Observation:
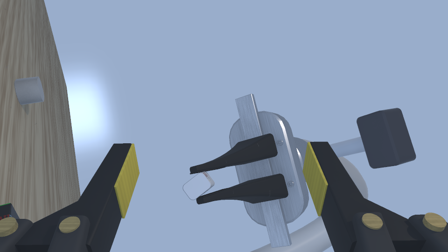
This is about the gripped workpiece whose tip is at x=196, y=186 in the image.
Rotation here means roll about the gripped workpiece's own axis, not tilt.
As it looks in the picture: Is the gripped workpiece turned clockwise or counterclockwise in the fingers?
counterclockwise
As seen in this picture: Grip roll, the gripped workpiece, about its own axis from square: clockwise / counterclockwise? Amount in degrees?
25 degrees counterclockwise
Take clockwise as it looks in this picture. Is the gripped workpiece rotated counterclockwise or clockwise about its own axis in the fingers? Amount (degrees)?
25 degrees counterclockwise
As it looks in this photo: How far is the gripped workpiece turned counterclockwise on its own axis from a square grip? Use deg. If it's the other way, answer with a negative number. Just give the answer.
25
